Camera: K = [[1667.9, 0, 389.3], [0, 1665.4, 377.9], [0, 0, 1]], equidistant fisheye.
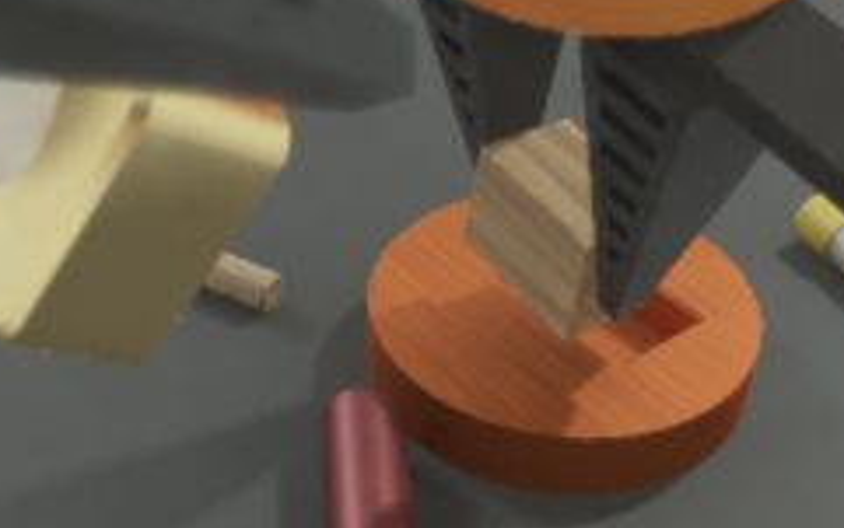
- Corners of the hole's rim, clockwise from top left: (499, 274), (583, 234), (701, 318), (617, 363)
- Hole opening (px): (599, 296)
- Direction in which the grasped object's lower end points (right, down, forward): [-0.13, 0.69, 0.71]
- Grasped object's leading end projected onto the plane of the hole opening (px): (547, 319)

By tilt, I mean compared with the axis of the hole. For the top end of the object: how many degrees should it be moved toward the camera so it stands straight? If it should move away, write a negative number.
-4°

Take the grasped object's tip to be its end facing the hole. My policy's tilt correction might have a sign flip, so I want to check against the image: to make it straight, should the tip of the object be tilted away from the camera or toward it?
The tip should be tilted toward the camera.

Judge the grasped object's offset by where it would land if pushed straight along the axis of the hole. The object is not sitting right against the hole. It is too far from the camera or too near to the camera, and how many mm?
Too near to the camera, by 8.9 mm.

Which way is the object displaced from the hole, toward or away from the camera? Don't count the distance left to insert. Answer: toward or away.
toward

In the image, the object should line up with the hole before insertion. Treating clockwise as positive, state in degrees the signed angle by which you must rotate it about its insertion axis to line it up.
-4°

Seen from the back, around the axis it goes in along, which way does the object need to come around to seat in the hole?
Counterclockwise
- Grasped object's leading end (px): (553, 272)
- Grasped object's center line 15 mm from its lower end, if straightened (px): (561, 203)
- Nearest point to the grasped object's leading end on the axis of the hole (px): (606, 249)
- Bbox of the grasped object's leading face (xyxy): [461, 209, 645, 342]

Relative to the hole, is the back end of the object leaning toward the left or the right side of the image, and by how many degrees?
Toward the right side, 6 degrees

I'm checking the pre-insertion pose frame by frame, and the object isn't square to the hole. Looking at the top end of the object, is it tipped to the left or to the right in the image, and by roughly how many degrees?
To the right, about 6°

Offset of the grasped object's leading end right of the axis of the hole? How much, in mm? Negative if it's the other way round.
-8.8

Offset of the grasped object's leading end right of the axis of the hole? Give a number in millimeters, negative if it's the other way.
-8.8
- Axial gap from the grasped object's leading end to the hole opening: 10.7 mm
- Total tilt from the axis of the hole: 7 deg
